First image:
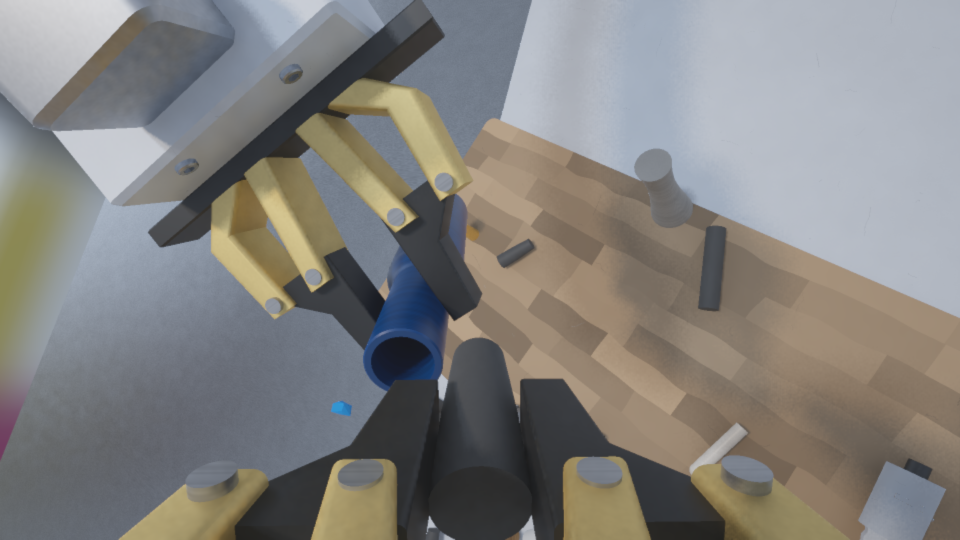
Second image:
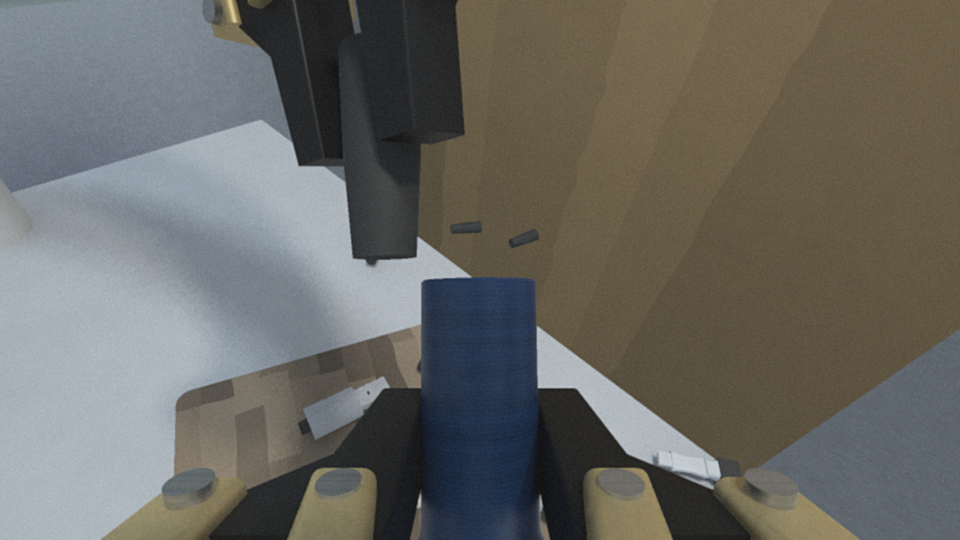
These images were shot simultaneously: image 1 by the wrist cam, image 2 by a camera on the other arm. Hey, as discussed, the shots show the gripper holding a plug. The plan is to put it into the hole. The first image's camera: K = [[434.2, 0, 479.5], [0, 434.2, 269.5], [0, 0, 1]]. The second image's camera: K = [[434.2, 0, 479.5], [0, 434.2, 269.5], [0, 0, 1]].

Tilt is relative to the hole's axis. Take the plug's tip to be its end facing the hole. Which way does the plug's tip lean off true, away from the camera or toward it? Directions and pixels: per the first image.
Away
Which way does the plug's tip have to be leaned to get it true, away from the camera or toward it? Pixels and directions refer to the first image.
Toward
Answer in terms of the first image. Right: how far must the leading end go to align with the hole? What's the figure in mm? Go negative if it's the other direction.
-16.6
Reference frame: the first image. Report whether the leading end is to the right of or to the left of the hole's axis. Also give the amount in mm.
Right, 16.6 mm
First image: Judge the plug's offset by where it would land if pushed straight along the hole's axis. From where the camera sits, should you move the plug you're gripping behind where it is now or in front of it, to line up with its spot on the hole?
Behind
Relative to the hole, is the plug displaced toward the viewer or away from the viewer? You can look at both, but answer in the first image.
Toward the viewer
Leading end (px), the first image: (478, 360)
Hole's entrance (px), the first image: (402, 364)
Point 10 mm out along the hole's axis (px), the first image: (395, 392)
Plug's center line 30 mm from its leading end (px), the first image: (480, 468)
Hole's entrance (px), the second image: (478, 280)
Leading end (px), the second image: (385, 257)
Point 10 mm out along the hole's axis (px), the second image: (477, 218)
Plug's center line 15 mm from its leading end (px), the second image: (383, 174)
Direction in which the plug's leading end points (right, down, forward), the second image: [0.03, 1.00, -0.04]
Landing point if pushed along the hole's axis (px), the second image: (385, 282)
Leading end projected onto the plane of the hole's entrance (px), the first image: (478, 348)
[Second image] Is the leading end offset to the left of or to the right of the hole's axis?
Left
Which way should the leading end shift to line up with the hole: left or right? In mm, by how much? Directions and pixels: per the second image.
Right, 15.7 mm
